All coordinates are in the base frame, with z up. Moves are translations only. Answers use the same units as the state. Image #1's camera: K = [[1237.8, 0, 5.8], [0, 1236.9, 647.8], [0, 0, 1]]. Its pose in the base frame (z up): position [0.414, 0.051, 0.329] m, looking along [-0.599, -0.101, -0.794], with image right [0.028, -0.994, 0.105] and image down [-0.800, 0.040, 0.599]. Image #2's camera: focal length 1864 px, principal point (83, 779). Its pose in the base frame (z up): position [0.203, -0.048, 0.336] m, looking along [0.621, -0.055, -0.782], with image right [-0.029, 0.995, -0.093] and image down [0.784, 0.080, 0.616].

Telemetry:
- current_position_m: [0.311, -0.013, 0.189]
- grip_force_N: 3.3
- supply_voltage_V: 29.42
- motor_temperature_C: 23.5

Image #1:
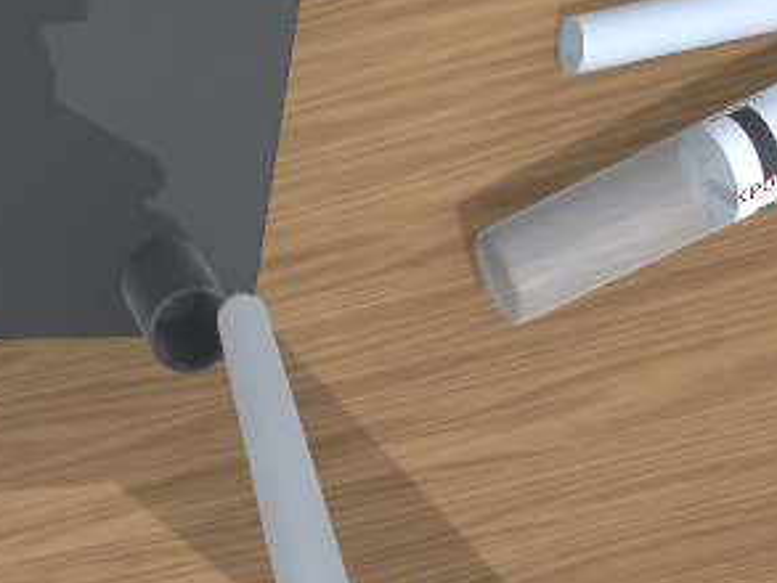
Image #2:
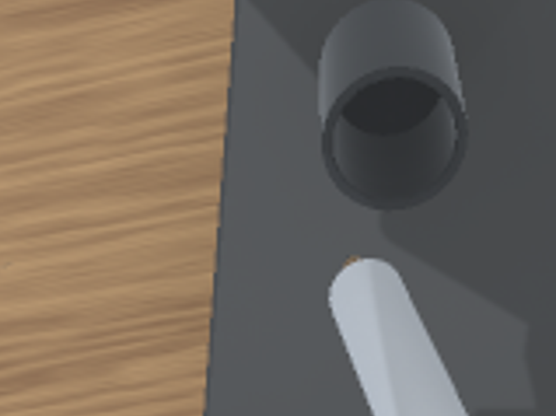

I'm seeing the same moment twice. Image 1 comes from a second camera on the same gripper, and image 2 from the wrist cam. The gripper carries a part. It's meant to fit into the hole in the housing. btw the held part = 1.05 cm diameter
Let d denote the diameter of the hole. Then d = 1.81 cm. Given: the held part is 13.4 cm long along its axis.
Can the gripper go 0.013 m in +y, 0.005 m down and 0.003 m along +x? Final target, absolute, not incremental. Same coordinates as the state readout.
[0.314, 0.000, 0.184]
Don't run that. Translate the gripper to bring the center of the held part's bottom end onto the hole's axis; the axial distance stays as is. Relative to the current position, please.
[-0.014, 0.005, 0.000]
